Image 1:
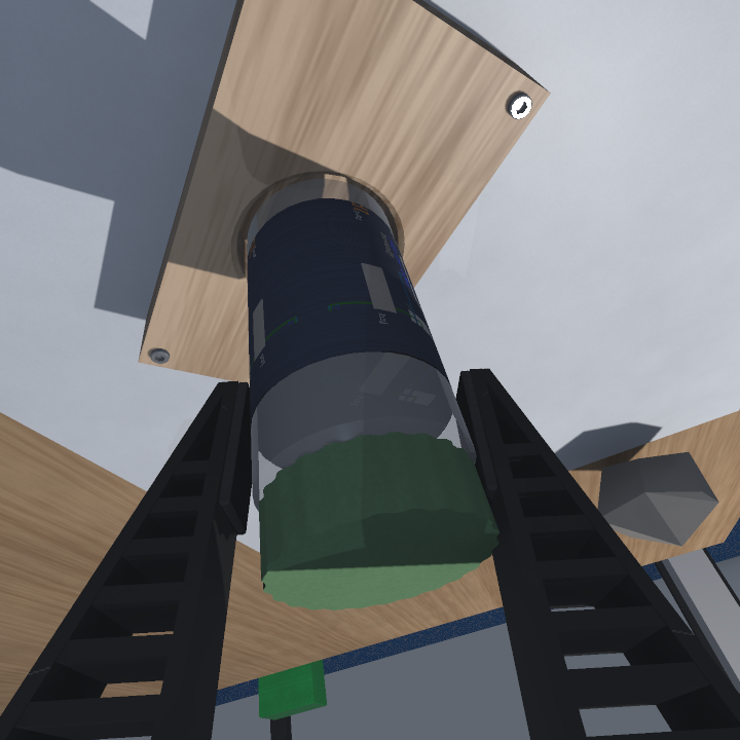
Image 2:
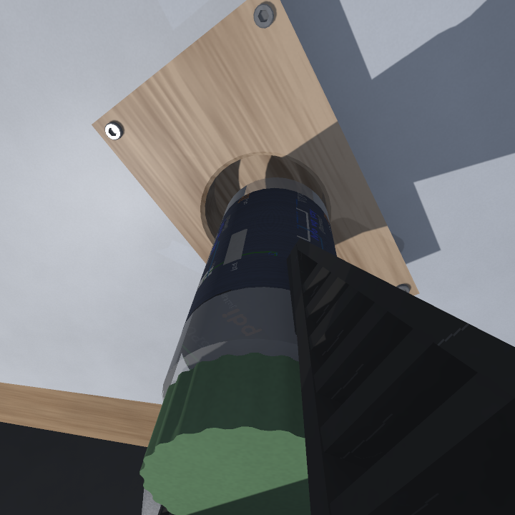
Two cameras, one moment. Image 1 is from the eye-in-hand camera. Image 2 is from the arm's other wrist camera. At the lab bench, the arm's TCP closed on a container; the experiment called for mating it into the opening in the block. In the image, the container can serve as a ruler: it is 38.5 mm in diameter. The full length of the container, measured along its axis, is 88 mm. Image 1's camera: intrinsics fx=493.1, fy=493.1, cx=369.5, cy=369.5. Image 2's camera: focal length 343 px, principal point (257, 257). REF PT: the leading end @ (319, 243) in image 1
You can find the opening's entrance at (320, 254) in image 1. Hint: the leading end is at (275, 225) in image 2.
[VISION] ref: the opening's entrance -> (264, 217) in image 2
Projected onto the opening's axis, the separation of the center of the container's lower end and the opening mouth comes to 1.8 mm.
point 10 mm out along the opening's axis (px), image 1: (324, 276)
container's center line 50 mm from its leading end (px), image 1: (346, 380)
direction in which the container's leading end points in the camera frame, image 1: [-0.18, -0.73, 0.66]
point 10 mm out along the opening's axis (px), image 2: (263, 230)
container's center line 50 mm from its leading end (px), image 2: (269, 320)
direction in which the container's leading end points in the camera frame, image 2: [0.08, -0.55, 0.83]
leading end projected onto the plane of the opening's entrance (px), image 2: (276, 223)
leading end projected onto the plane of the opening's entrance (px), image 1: (319, 239)
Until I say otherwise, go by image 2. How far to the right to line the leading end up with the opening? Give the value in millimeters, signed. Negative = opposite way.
-4
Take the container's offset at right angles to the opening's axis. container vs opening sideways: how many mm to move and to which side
4 mm, left
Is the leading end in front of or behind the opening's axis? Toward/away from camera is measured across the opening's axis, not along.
behind
